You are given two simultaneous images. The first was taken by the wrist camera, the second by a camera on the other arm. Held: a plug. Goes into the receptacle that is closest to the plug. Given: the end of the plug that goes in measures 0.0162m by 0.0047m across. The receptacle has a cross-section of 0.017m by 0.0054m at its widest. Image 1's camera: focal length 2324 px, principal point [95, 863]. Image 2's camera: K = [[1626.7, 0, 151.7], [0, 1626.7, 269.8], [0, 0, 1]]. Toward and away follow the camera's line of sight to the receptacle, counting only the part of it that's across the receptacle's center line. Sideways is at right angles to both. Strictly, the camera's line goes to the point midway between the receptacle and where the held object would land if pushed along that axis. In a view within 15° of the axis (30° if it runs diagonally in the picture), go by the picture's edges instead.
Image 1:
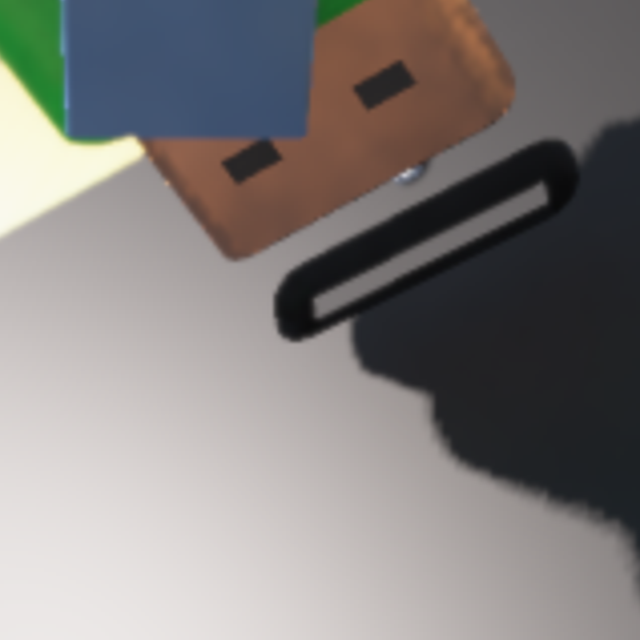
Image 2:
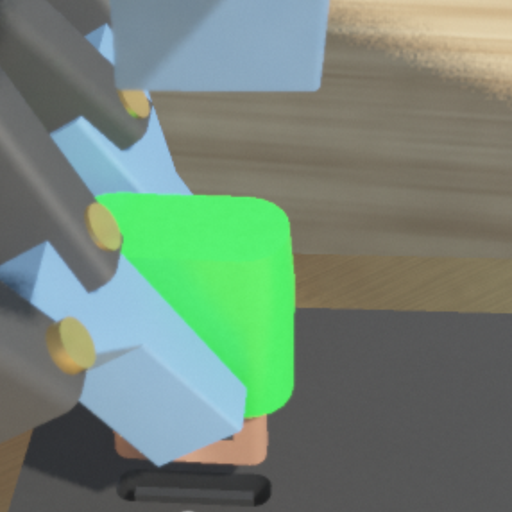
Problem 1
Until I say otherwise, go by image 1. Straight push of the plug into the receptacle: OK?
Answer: No. Tilt the plug's tail end 9° to the near side, pivoting on its tip. Then push it straight in.
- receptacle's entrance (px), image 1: [420, 242]
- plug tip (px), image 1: [366, 168]
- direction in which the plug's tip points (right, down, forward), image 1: [0.57, 0.55, 0.61]
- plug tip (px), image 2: [191, 446]
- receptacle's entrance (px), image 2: [193, 487]
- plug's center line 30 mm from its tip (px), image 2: [179, 236]
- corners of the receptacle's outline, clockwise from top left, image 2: [120, 468], [272, 474], [269, 507], [113, 500]
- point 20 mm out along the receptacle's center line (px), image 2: [185, 337]
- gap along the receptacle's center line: 6 mm
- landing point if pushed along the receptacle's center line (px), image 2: [193, 487]
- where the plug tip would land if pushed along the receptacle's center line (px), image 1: [420, 241]
